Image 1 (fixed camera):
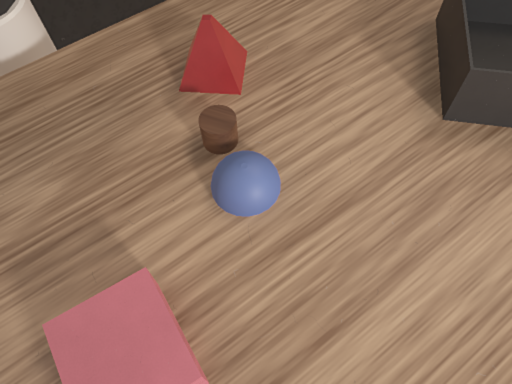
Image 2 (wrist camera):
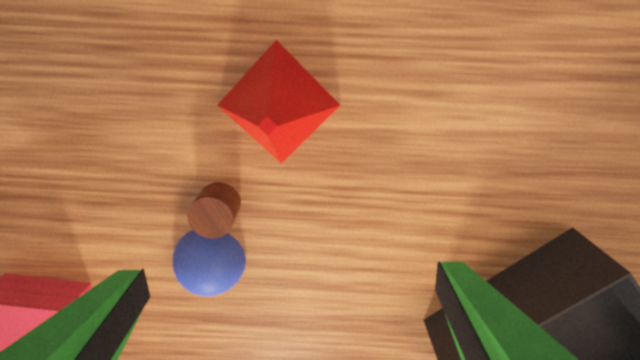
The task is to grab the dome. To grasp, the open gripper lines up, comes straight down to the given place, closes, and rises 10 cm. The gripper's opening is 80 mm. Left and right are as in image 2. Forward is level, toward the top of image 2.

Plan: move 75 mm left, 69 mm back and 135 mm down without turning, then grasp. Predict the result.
It slips out as the fingers close.

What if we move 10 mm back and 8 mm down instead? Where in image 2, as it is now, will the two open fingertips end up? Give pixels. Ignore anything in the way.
(164, 293) and (424, 287)

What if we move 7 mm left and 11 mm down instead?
(141, 260) and (403, 253)

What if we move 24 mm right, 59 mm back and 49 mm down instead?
(266, 323) and (443, 319)

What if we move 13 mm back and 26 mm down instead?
(184, 269) and (411, 263)

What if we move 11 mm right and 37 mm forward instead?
(168, 156) and (499, 147)

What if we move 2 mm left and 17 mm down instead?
(164, 250) and (416, 244)
